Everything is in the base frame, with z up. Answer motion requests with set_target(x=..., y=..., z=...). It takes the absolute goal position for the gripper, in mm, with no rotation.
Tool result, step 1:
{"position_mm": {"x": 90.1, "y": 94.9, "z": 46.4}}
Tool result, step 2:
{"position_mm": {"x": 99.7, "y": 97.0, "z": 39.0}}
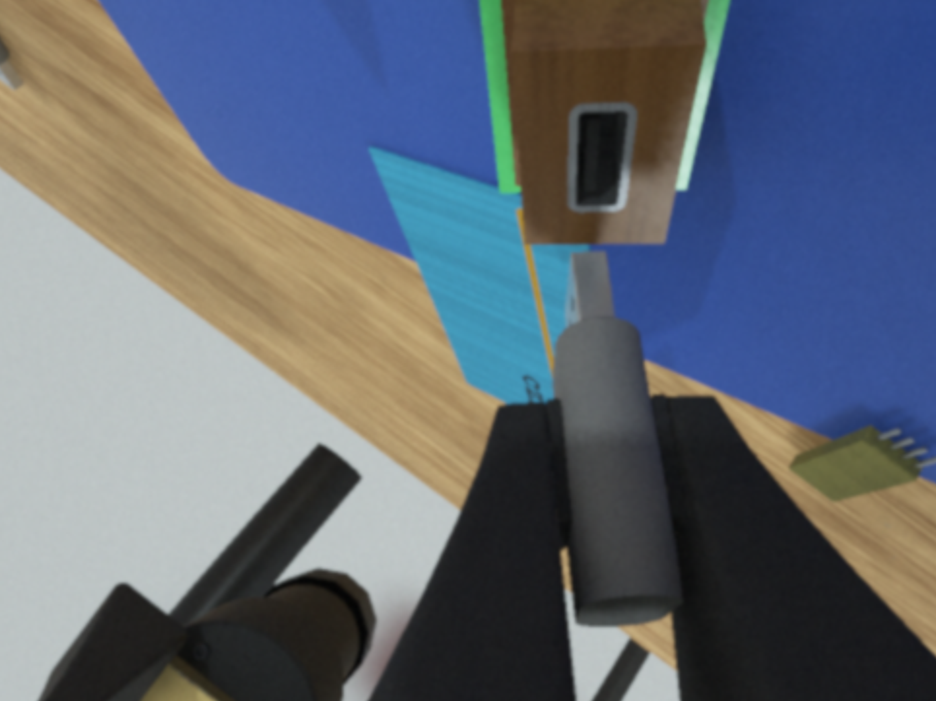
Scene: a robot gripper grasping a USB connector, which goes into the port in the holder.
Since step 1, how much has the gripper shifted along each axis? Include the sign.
{"x": 9.6, "y": 2.1, "z": -7.4}
